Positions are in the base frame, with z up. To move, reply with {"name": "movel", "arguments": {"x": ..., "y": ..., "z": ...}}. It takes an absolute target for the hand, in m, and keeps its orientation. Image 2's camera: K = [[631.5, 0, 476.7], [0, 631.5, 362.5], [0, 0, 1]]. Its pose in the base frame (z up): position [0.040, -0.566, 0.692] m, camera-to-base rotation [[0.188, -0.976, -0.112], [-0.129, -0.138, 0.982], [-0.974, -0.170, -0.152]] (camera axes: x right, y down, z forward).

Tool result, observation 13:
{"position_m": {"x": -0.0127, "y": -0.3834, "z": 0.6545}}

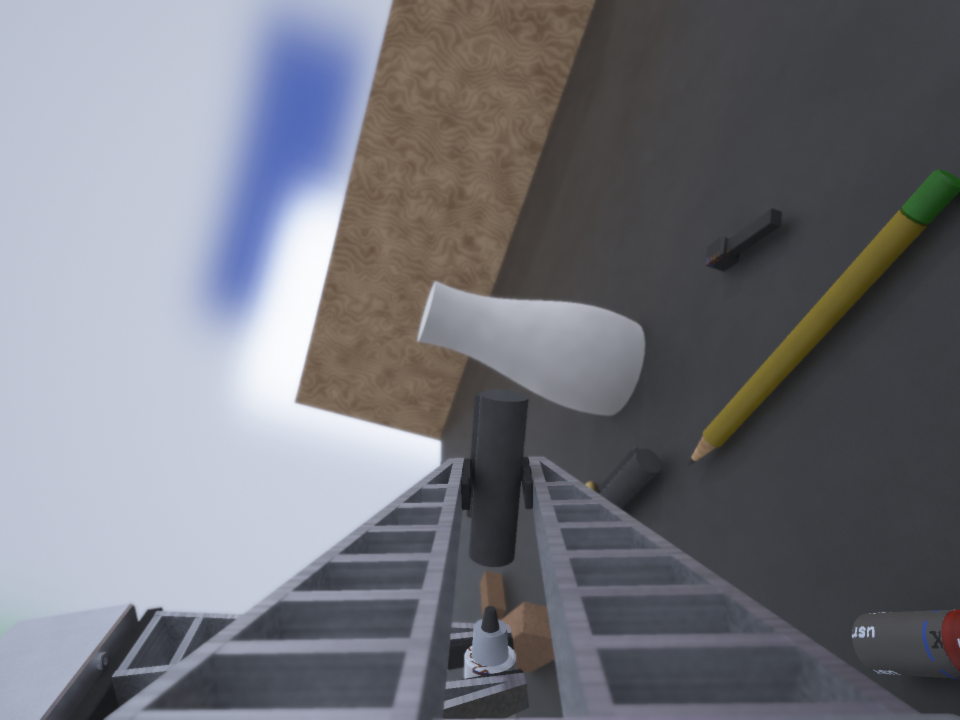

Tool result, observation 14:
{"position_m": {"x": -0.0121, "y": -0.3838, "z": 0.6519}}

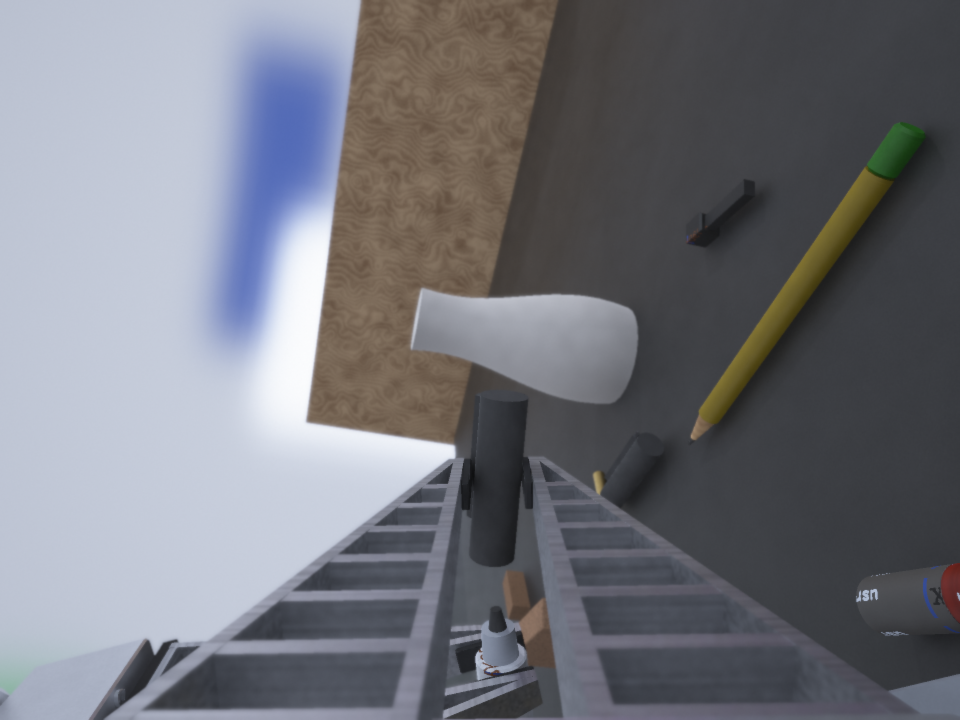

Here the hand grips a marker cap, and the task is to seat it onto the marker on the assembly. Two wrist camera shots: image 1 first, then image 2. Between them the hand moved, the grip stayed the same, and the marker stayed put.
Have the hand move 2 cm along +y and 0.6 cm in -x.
{"name": "movel", "arguments": {"x": -0.0181, "y": -0.3638, "z": 0.6519}}
